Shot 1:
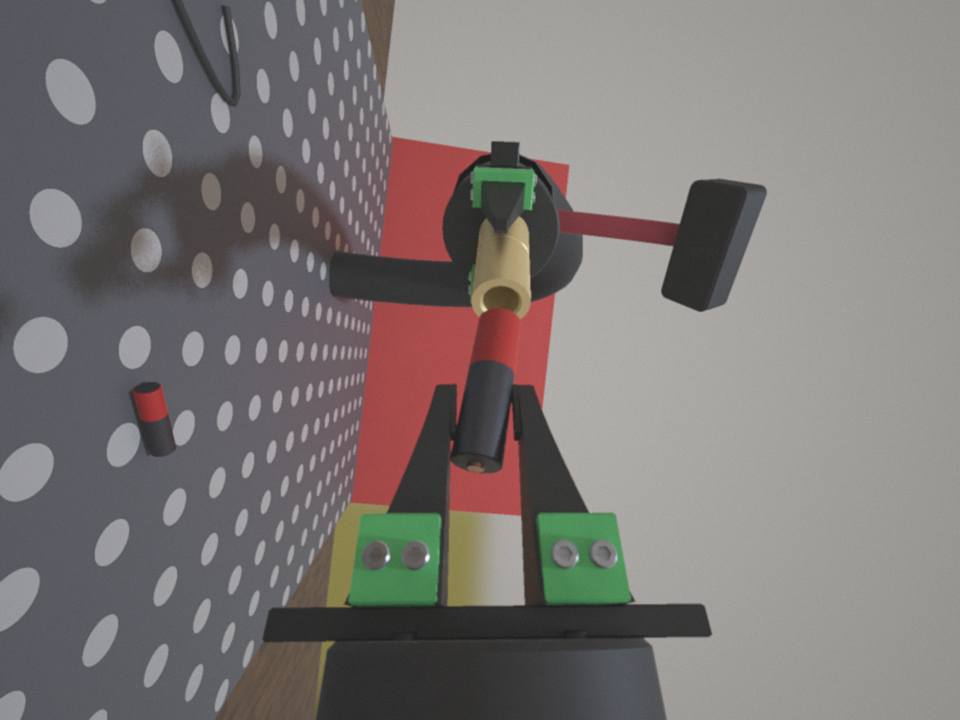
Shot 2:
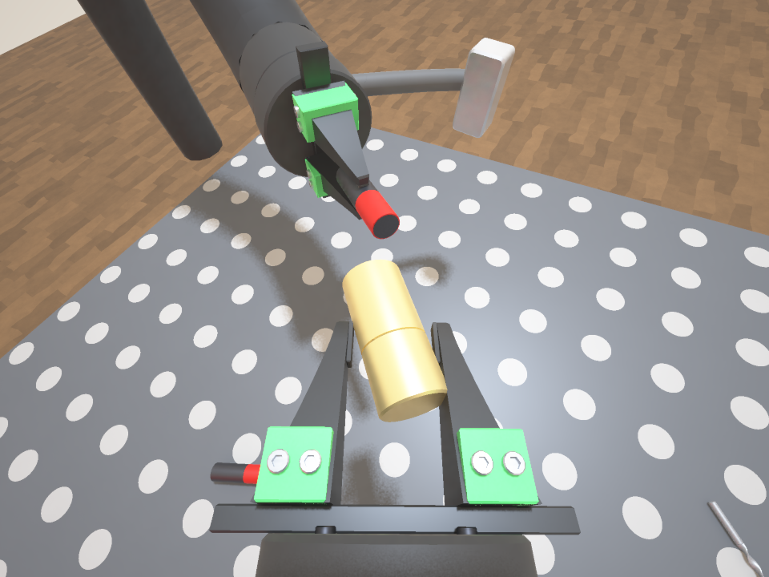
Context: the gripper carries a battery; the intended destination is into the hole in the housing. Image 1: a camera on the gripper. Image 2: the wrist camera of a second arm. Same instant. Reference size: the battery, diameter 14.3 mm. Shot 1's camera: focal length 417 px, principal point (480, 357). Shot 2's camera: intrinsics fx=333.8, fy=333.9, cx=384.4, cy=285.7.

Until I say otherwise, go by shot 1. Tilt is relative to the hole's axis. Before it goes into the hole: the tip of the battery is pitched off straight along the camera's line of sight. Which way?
Toward the lens

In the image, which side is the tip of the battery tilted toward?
Right

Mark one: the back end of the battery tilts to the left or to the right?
left

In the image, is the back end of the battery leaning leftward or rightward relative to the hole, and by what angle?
Leftward, 5°

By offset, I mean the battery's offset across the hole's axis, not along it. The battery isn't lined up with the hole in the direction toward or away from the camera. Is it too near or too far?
Too near
